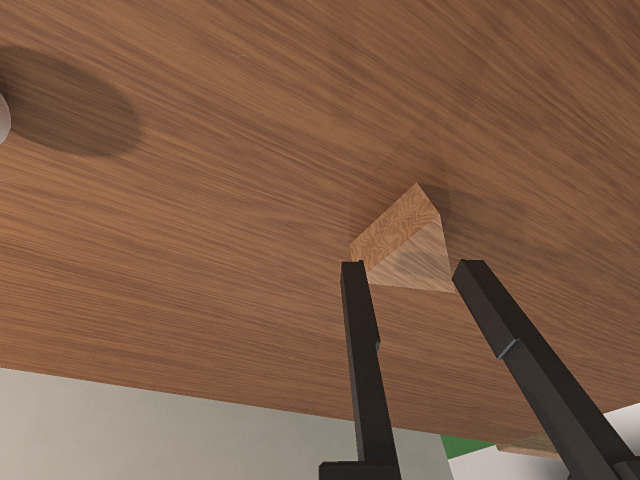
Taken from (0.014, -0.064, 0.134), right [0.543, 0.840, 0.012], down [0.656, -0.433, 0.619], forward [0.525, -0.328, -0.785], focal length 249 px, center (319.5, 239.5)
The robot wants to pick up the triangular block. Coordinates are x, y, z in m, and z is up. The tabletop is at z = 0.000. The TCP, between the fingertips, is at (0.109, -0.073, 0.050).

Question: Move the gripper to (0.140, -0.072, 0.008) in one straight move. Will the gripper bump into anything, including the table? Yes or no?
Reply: Yes
